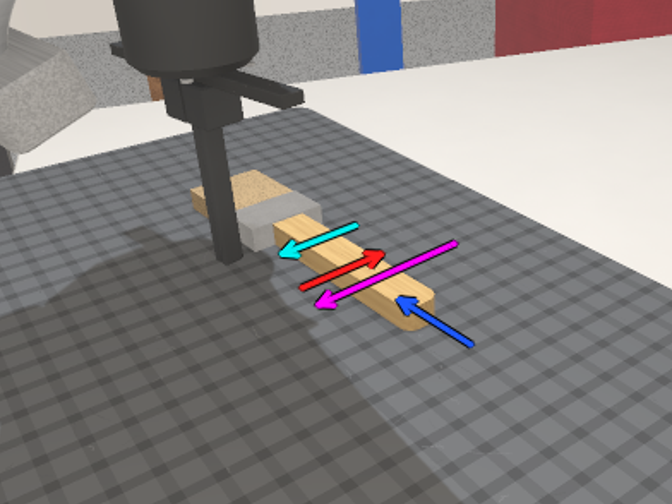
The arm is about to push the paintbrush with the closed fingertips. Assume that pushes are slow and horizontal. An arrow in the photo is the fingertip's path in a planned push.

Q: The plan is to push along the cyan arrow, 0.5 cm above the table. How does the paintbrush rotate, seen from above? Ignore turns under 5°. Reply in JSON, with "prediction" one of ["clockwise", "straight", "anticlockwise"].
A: {"prediction": "clockwise"}
